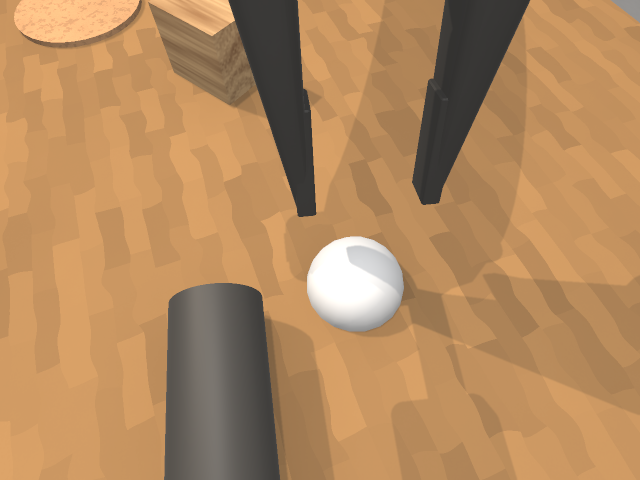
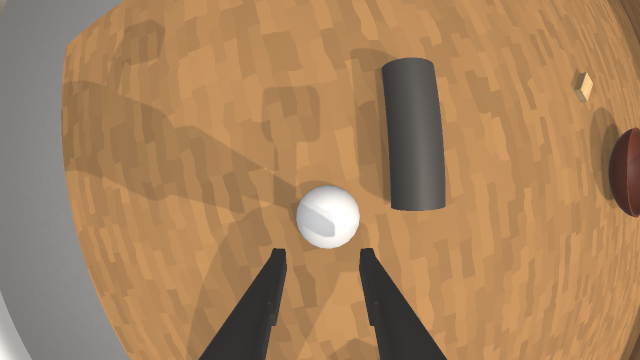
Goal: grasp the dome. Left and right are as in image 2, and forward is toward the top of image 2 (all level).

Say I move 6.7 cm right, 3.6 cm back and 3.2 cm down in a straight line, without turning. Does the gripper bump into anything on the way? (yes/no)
no
